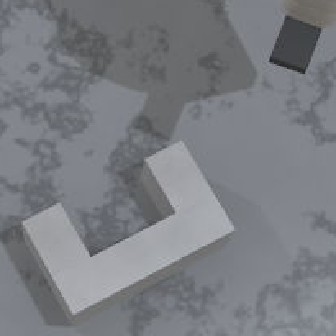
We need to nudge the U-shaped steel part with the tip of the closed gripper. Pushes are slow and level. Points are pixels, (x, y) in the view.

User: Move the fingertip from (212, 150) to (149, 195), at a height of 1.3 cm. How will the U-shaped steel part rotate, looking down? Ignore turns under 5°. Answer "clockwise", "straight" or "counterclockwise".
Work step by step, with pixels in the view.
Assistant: In the view, it goes mostly left.
The center of mass is at (131, 242).
The push's line passes above the center of mass.
Pushing left, above the center of mass, turns it counterclockwise.
Answer: counterclockwise
